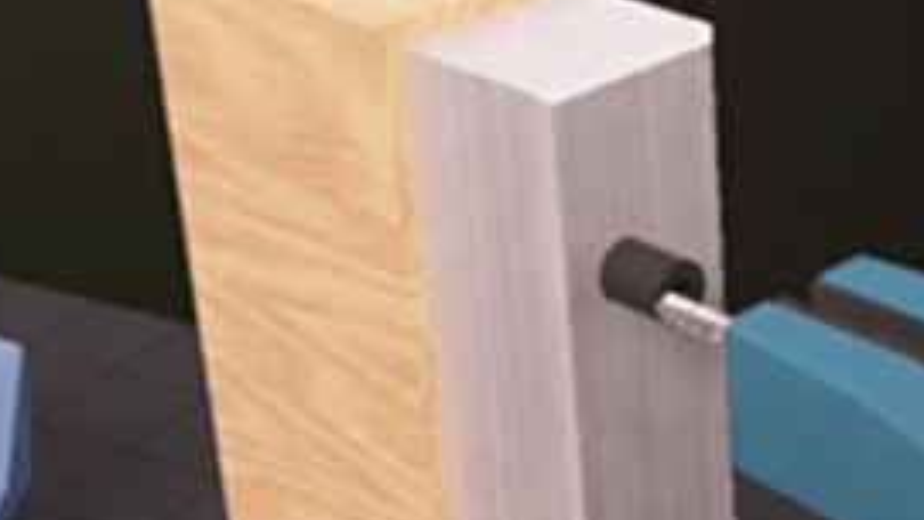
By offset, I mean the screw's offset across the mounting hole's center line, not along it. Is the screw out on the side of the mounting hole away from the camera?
No

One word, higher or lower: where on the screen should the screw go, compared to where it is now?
higher
